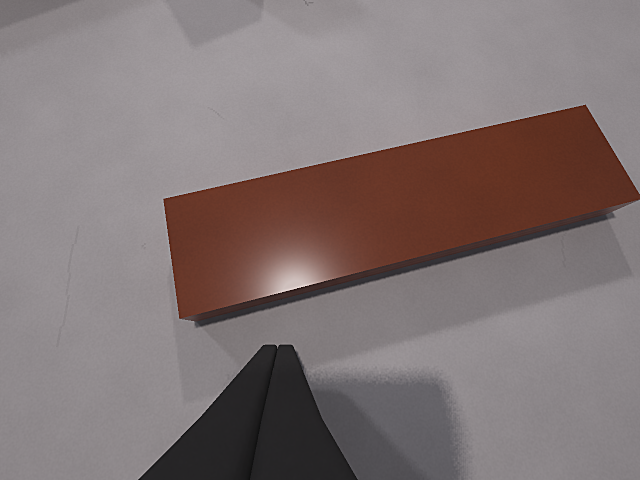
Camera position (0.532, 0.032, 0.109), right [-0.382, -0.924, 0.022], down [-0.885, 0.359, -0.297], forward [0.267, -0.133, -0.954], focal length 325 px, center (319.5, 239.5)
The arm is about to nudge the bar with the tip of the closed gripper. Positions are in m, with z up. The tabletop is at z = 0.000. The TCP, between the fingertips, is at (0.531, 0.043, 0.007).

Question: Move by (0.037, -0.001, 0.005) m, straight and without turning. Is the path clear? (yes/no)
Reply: no

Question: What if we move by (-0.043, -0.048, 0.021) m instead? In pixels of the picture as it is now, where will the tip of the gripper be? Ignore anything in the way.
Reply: (546, 470)
